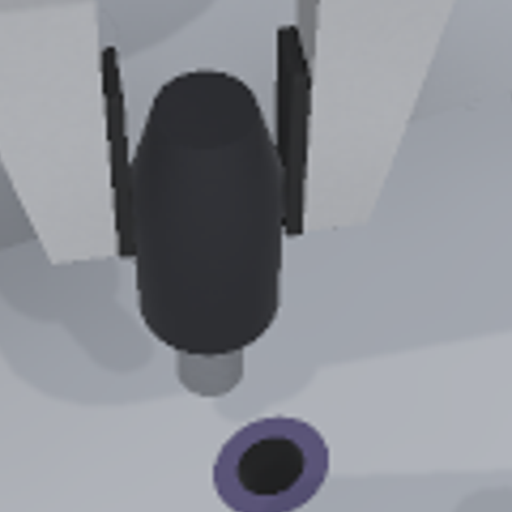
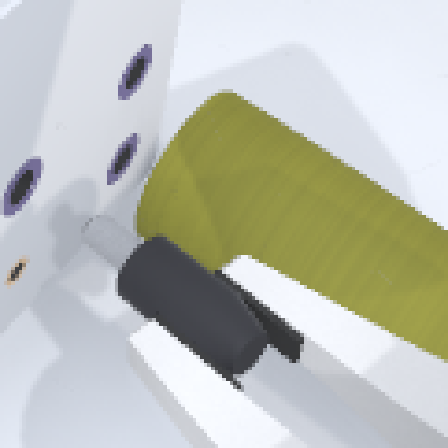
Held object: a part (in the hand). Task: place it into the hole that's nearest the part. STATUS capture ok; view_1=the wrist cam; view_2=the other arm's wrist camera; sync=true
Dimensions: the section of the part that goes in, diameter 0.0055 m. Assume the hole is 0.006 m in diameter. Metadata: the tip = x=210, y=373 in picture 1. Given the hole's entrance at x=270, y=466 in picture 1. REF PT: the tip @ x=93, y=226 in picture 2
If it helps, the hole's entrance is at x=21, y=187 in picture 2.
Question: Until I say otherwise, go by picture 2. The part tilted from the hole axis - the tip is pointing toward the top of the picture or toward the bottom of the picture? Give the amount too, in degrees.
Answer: Up, 6.5°
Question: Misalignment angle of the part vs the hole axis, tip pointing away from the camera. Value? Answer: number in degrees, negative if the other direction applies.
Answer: +14.4
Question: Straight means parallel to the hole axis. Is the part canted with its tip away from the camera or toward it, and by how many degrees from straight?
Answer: Tip away from the camera, 14.4°
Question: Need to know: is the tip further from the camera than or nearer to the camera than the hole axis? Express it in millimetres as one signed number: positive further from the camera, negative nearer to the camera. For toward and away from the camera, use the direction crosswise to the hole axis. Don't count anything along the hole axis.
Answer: +2.5
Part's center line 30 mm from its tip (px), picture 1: x=205, y=132
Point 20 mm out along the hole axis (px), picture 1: x=209, y=322
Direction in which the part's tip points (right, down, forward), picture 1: [0.01, 0.64, 0.77]
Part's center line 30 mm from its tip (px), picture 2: x=238, y=345
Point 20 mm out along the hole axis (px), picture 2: x=132, y=254
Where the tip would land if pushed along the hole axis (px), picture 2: x=28, y=187
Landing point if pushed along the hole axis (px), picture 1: x=246, y=455
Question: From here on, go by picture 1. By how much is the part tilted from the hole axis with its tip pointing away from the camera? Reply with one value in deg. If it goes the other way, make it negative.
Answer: +10.2
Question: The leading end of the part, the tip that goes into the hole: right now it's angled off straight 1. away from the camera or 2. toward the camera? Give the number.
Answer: 1
